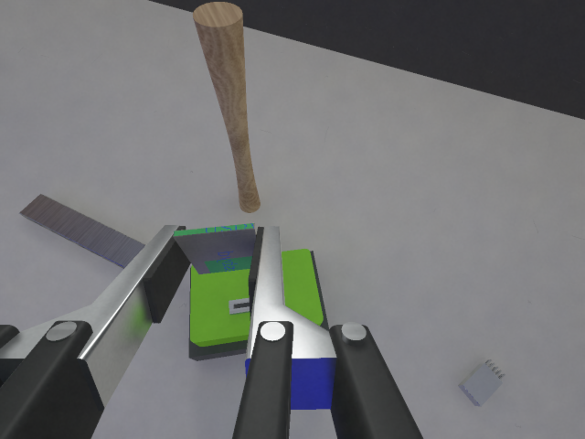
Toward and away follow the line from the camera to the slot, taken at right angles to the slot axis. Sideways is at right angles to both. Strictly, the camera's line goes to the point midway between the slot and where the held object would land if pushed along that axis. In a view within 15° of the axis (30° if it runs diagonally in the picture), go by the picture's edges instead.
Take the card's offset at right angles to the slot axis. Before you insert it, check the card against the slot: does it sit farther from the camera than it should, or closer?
Closer
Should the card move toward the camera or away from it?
away
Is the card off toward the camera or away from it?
toward
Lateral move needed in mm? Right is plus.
5 mm
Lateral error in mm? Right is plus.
-5 mm
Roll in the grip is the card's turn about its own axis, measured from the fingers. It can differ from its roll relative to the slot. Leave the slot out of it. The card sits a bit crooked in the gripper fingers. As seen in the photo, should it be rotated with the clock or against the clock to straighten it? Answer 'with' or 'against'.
with
